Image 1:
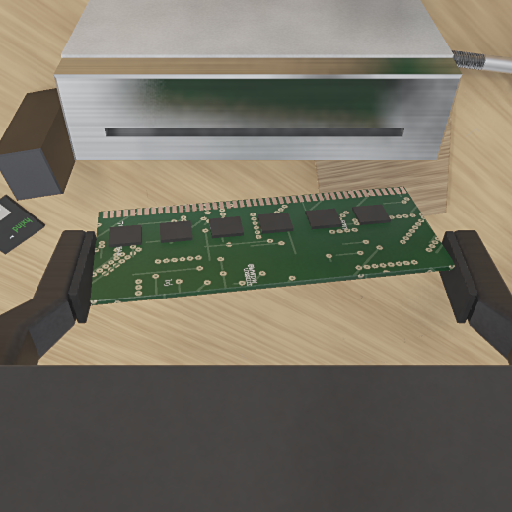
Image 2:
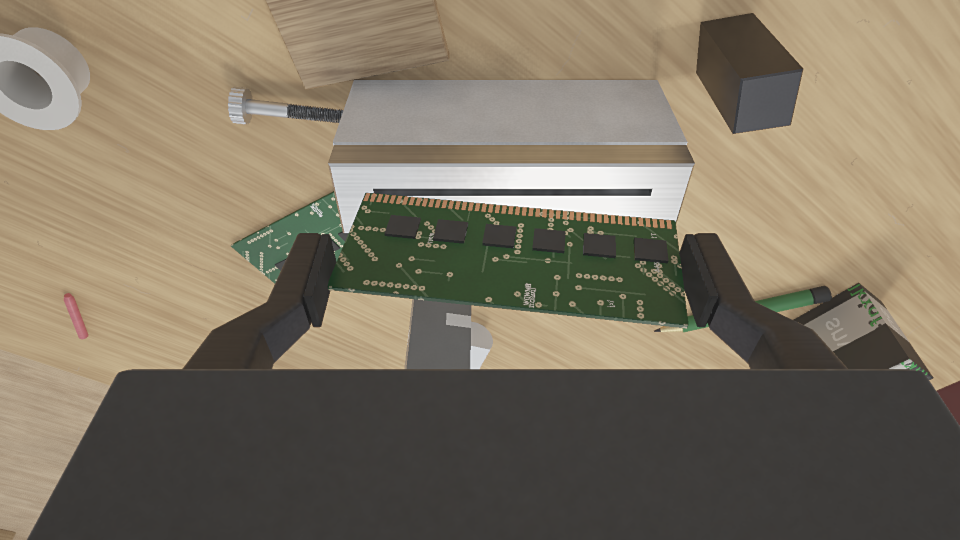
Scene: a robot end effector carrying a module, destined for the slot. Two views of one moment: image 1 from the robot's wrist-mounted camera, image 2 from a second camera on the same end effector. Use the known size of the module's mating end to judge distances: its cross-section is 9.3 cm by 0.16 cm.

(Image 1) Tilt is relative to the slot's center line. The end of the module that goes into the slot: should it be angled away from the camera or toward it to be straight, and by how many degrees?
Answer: Toward the camera, 4°
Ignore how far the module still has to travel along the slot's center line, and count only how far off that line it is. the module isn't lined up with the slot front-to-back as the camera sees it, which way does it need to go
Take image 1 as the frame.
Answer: forward, toward the camera
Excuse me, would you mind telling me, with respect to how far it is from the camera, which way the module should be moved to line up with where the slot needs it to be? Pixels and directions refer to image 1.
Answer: Nearer the camera
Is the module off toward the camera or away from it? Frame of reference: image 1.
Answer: away
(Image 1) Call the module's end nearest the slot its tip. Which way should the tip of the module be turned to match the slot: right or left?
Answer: Right
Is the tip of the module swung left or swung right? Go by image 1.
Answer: It's swung left.
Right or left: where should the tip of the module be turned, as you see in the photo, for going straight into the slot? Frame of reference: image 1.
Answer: right
